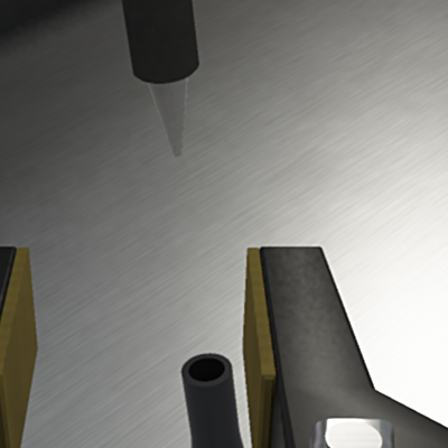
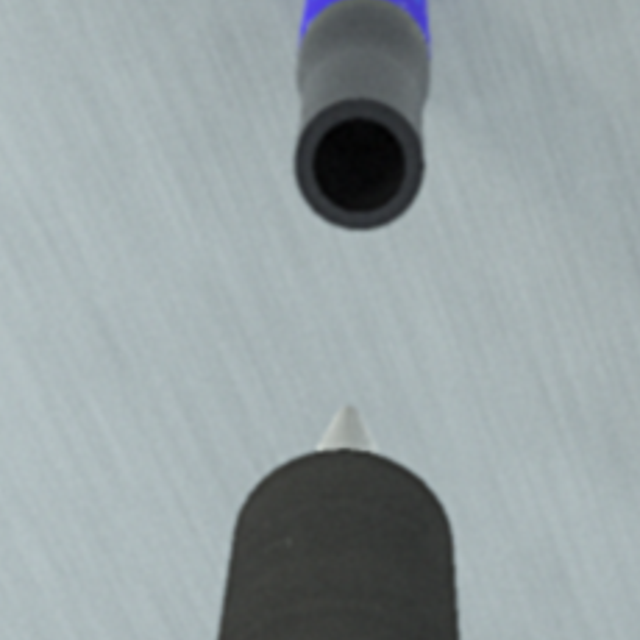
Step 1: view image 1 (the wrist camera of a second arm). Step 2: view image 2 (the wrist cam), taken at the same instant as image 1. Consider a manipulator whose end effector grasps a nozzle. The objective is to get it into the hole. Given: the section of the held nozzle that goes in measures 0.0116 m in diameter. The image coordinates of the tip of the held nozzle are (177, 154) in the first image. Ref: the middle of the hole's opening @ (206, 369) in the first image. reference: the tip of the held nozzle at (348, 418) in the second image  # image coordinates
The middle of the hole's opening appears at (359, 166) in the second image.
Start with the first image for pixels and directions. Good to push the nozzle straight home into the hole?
Yes. It's lined up and straight, so guide it straight in.
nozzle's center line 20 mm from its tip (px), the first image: (168, 88)
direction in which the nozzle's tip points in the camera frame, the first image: [0.12, 0.79, 0.60]
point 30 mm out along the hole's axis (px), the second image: (355, 243)
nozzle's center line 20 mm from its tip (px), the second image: (344, 516)
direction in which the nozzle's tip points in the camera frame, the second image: [0.00, -0.57, 0.82]
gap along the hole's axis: 78.7 mm
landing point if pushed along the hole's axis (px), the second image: (359, 165)
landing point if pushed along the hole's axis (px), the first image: (206, 369)

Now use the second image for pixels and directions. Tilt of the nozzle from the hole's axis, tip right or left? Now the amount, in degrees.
0 degrees
